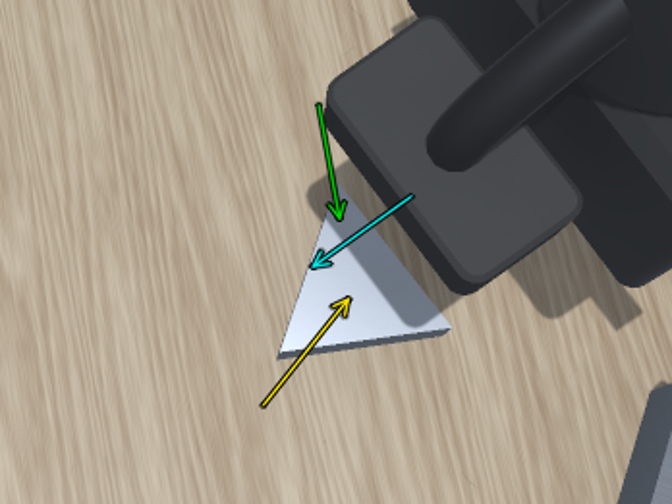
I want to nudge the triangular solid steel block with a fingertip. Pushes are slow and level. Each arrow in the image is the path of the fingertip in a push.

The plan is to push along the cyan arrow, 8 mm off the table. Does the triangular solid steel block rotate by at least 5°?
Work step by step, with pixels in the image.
The push goes from [411, 196] to [313, 266].
In the image, it goes mostly left.
The center of mass is at [353, 291].
The push's line passes above the center of mass.
Pushing left, above the center of mass, turns it counterclockwise.
Answer: Yes.
